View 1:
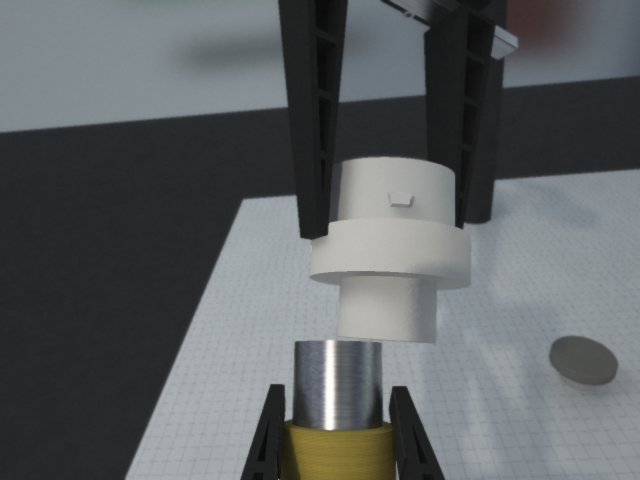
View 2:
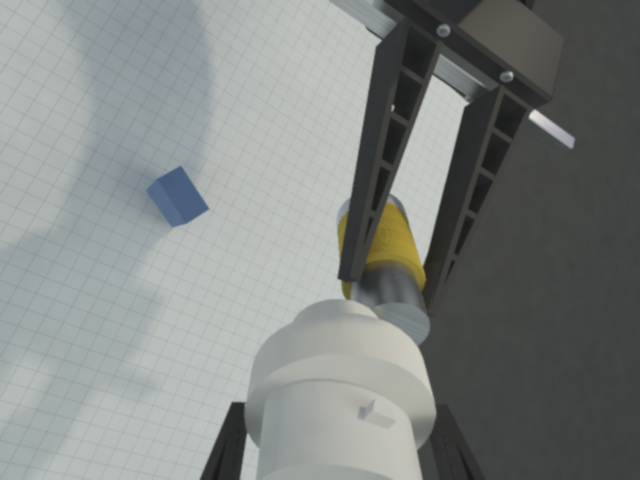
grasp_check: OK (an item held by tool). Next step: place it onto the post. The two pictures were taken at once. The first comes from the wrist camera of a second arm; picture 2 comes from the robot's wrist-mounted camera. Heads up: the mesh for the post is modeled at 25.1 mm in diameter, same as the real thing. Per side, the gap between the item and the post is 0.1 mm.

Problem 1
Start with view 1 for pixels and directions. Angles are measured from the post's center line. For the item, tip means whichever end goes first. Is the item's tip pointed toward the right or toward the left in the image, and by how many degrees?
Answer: Toward the left, 3°
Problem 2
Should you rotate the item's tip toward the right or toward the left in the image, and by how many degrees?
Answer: Toward the right, 3°
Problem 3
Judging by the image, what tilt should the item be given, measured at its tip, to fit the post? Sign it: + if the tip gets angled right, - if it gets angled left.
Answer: 3°
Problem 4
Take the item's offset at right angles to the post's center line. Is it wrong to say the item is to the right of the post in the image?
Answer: No
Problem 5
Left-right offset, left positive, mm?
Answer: -14 mm
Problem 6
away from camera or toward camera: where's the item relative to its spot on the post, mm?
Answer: away from camera, 12 mm
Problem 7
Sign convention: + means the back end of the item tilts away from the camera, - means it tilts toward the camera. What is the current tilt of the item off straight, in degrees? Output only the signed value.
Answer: -3
